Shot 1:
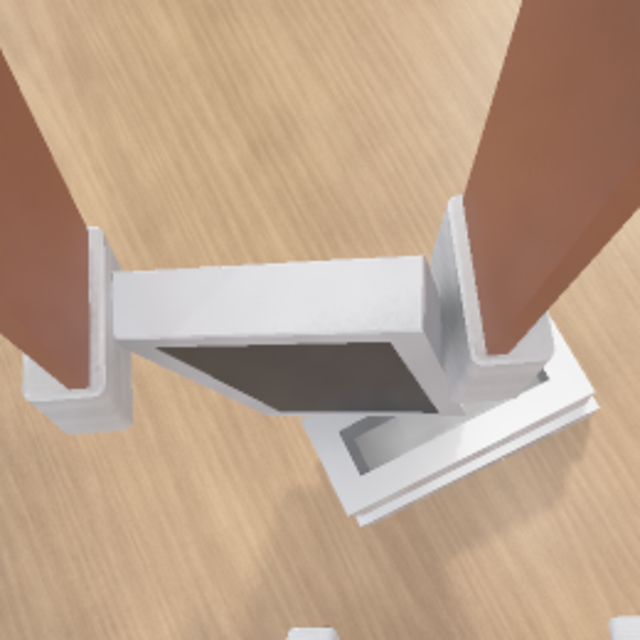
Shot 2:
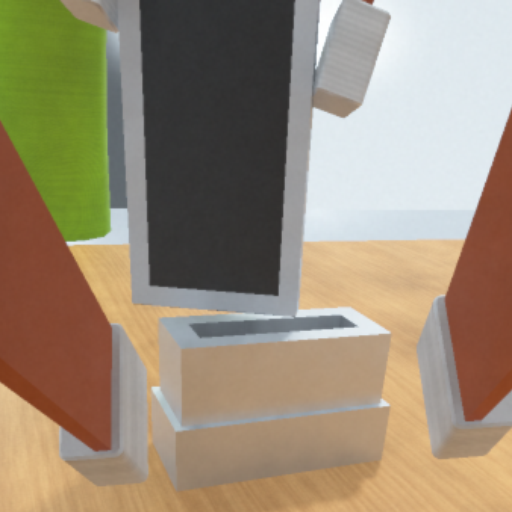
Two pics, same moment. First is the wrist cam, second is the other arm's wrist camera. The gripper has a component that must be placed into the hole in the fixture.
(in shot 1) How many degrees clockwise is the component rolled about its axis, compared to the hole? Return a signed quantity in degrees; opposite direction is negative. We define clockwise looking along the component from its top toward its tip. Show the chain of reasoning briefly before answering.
Across its tip, its midline runs from [362, 416] to [364, 371]
Matched to the hole, that would run from [373, 413] to [353, 374]
So it's rolled about 28° clockwise
Final answer: +28
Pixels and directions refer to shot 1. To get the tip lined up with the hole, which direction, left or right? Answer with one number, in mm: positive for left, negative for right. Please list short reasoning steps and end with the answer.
Tip at [363, 393], hole at [440, 406]
Gap along the axis ≈ 2.9 mm
Pushed straight in, it lands at [365, 395]
Its miss has a component of 74.7 px left
Scale that way ≈ 4.79 px/mm
Offset = 74.7 / 4.79 = 15.6 mm
Final answer: -15.6
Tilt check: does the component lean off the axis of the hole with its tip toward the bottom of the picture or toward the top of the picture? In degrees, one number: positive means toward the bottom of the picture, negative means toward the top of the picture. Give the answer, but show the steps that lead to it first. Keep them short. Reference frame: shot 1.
Tip at [363, 393]
50 mm back along its center line: [301, 338]
If it were straight, that would be at [306, 350]
The difference has a component of 11.6 px toward the top of the picture
At about 6.49 px/mm, that's 11.6 / 6.49 = 1.8 mm
Its top leans asin(1.8 / 50) = 2° that way, so its tip points toward the bottom of the picture
Final answer: +2
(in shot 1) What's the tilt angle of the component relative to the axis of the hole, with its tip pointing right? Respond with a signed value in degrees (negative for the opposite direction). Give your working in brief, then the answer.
Tip at [363, 393]
50 mm back along its center line: [301, 338]
If it were straight, that would be at [306, 350]
The difference has a component of 4.6 px left
At about 6.43 px/mm, that's 4.6 / 6.43 = 0.7 mm
Its top leans asin(0.7 / 50) = 1° that way, so its tip points right
Final answer: +1
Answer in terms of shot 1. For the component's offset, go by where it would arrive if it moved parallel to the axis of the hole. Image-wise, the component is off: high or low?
High
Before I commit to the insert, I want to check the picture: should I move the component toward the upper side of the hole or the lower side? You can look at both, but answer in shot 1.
Move it toward the lower side in the picture.
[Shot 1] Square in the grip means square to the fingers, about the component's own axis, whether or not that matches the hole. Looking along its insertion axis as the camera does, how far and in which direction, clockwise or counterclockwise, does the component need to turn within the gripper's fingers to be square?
It needs to turn 7° counterclockwise in the fingers.
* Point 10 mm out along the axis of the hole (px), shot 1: [436, 400]
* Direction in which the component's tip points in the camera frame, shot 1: [0.30, 0.17, 0.94]
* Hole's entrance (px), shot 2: [275, 325]
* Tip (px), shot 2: [216, 306]
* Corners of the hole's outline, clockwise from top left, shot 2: [187, 323], [340, 314], [359, 327], [199, 338]
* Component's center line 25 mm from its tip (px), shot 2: [218, 203]
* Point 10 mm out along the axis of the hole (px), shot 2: [278, 286]
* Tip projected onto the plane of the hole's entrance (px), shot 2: [216, 317]
